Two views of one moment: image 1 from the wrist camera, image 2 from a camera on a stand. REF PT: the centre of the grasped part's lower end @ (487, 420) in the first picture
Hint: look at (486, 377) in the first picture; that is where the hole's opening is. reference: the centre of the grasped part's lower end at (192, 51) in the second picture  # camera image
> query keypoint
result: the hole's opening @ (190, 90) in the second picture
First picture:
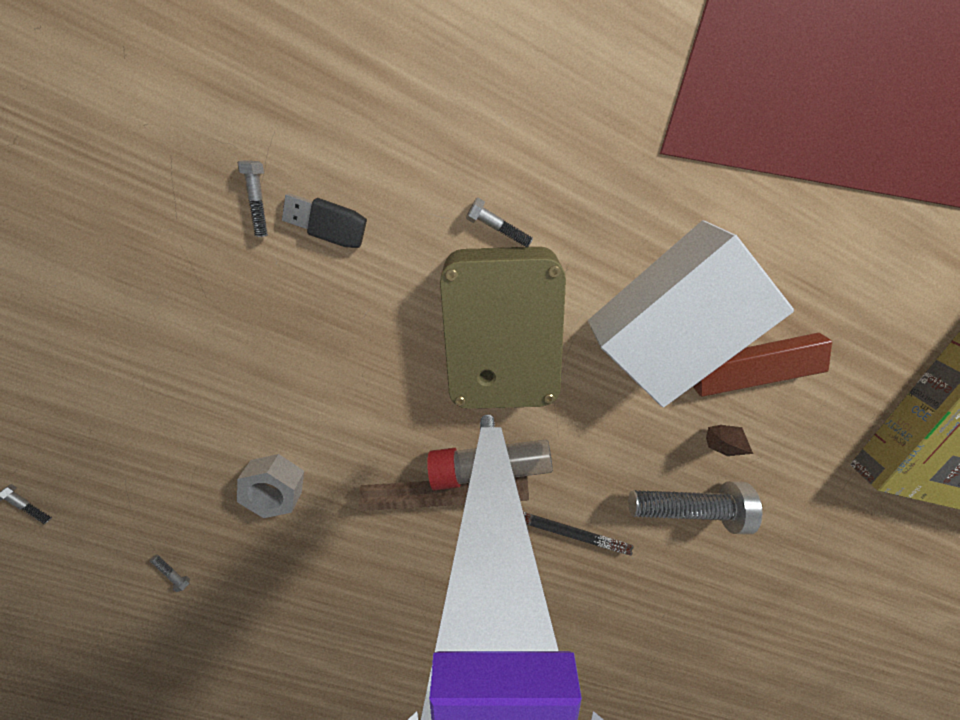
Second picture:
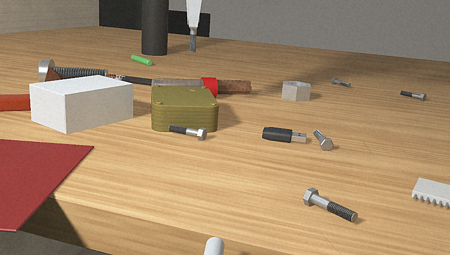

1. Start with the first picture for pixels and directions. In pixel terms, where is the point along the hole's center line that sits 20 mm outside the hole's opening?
(486, 399)
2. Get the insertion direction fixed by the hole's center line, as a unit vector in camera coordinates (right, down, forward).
[0.00, -0.47, 0.88]
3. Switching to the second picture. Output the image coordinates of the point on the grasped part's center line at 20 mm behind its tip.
(193, 29)
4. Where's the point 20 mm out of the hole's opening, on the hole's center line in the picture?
(191, 69)
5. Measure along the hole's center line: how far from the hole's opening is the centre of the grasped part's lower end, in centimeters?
3.64 cm
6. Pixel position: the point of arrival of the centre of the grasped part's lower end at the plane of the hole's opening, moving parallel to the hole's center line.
(190, 90)
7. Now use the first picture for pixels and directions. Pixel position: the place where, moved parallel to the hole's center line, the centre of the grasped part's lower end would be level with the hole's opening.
(486, 377)
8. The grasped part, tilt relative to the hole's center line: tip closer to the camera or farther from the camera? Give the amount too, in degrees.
Hard to tell from this view: somewhere between 13.0 degrees closer and 22.0 degrees farther. I'd look again from closer, or from another side.
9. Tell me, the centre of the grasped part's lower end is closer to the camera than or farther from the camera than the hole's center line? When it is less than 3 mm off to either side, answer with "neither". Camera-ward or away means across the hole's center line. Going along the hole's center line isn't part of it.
neither
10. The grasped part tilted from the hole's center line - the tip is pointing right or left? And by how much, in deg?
Hard to tell from this view: somewhere between 4.0 degrees left and 26.0 degrees right. A closer look or another angle would help.
